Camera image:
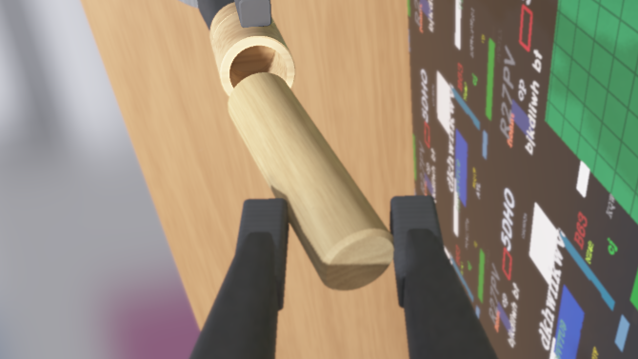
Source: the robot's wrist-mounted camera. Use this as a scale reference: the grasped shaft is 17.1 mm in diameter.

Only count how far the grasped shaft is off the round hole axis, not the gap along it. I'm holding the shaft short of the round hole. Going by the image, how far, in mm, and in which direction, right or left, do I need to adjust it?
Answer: 2.5 mm, right
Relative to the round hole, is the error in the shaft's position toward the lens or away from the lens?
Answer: Toward the lens
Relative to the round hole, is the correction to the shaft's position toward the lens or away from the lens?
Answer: Away from the lens
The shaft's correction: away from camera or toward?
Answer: Away from the camera.
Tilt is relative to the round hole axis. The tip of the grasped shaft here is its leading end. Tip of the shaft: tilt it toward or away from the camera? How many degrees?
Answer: Away, 11°
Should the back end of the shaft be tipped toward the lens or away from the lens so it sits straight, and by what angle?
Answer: Toward the lens, 11°
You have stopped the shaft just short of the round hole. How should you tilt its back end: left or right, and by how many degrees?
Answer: Left, 7°
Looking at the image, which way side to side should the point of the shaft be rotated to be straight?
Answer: Right
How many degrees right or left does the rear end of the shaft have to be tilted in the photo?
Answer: 7° left.
